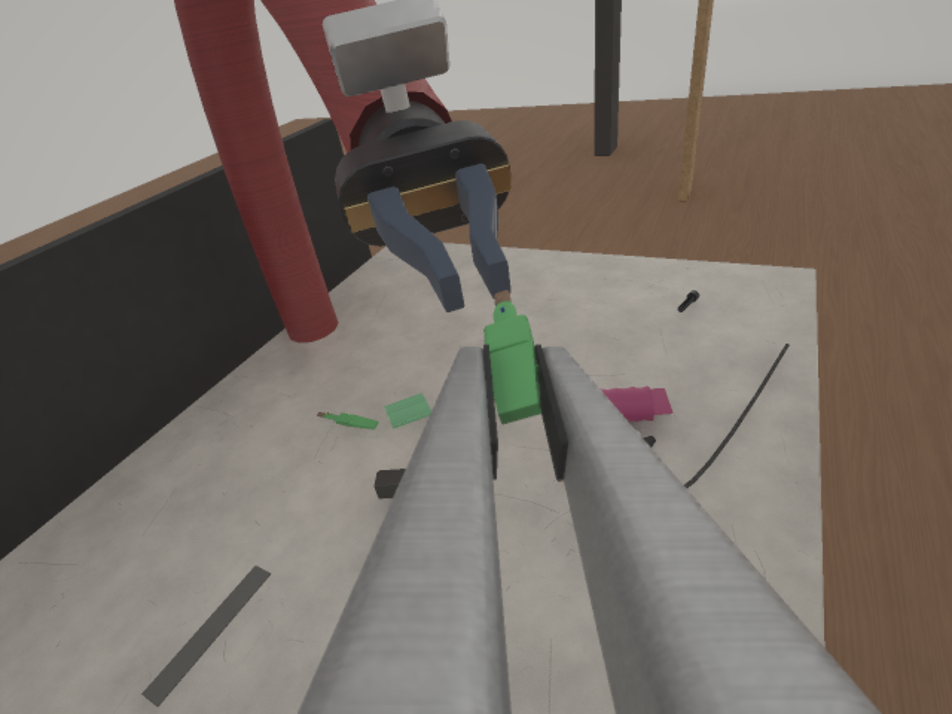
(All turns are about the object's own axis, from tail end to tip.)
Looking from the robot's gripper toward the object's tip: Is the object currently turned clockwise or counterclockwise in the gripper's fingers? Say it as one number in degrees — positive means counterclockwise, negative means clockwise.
20
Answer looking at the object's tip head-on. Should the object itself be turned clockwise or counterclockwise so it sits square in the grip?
counterclockwise
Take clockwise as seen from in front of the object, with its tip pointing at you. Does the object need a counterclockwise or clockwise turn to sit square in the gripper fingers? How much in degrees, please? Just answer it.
20 degrees counterclockwise
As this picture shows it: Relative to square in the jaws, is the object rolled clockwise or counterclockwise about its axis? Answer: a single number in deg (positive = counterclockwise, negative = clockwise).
20
